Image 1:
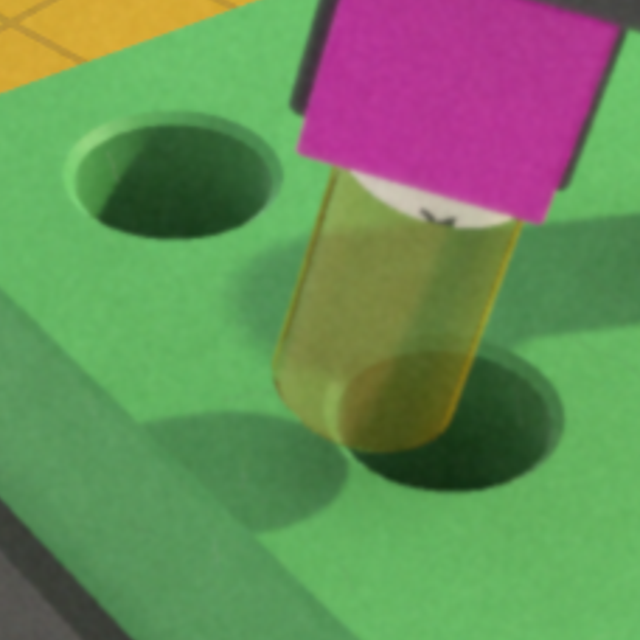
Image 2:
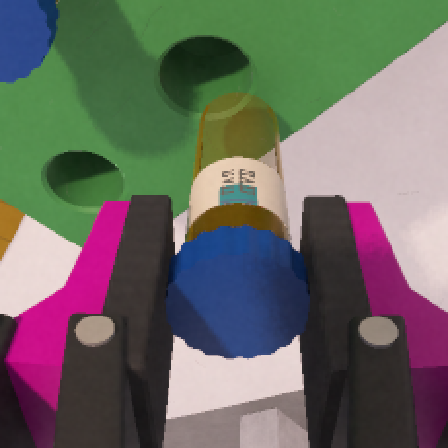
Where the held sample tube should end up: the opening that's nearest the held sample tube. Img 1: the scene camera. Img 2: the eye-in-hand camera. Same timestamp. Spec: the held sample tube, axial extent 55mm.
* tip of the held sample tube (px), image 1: x=360, y=392
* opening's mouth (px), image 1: x=444, y=411
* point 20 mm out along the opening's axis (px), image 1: x=458, y=241
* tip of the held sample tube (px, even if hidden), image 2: x=238, y=126
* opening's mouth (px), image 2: x=205, y=79
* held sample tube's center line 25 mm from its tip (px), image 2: x=238, y=191
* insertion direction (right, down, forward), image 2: [0.02, -0.65, 0.76]
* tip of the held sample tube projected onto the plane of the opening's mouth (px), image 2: x=238, y=106
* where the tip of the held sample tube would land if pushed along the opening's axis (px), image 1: x=356, y=451
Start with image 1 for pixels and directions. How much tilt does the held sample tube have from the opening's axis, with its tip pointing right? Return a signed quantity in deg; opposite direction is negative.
-11.7
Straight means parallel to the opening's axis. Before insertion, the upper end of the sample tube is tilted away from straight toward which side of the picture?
Right
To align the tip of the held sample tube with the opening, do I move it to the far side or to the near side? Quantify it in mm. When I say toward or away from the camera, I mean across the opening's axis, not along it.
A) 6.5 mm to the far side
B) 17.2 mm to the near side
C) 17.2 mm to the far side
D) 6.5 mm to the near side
A
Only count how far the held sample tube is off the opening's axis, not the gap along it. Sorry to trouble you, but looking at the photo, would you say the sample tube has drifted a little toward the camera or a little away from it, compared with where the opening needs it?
toward
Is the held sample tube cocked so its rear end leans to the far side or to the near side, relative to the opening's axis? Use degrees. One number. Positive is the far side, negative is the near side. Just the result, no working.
-1.1
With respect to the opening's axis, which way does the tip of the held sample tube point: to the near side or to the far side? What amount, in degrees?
1.1° to the far side
